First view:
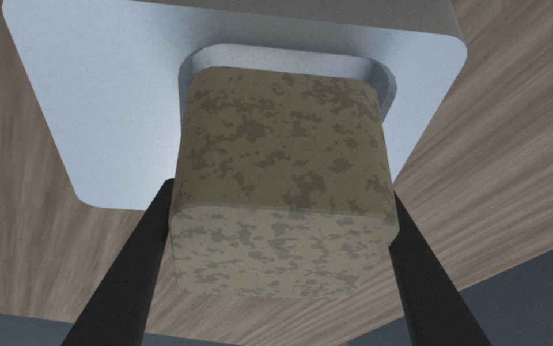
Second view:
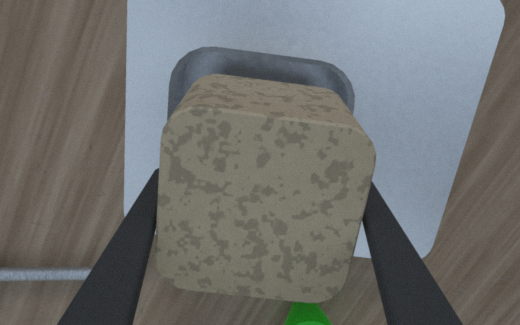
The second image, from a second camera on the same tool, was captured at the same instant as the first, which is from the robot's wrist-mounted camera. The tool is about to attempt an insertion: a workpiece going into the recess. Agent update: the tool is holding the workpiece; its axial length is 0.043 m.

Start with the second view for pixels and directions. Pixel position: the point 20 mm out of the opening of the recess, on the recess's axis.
[255, 164]

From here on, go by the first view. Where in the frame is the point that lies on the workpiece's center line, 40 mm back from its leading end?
[276, 249]

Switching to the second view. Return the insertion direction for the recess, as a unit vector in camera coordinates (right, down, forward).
[0.00, -0.37, 0.93]

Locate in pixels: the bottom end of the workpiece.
[260, 156]

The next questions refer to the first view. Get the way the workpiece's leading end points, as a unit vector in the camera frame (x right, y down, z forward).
[0.00, -0.82, 0.57]

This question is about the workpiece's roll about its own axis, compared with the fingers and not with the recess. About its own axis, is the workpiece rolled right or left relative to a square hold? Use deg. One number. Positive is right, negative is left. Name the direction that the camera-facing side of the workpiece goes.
7

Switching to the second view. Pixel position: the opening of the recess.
[256, 144]

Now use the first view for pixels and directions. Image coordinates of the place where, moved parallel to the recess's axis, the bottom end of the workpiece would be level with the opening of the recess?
[276, 121]

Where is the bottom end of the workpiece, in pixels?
[276, 134]

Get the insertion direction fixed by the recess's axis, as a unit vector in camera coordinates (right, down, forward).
[0.00, -0.82, 0.57]

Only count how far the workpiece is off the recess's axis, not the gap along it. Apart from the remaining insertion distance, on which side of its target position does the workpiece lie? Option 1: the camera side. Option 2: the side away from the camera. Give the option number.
1

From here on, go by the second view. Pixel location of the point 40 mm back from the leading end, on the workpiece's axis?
[260, 208]

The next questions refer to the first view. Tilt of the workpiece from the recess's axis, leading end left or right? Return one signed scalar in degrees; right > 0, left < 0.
0

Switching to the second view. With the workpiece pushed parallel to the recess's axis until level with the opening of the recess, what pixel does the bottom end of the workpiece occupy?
[260, 151]

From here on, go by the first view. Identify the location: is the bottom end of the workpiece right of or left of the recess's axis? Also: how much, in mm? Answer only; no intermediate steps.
Left, 1.5 mm

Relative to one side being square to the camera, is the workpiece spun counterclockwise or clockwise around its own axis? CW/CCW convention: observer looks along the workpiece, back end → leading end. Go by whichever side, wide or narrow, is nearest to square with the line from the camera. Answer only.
Clockwise

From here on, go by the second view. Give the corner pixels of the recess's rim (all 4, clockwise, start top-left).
[176, 47], [356, 71], [323, 226], [167, 208]

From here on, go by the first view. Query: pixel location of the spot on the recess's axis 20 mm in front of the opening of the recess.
[281, 177]

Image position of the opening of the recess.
[280, 127]
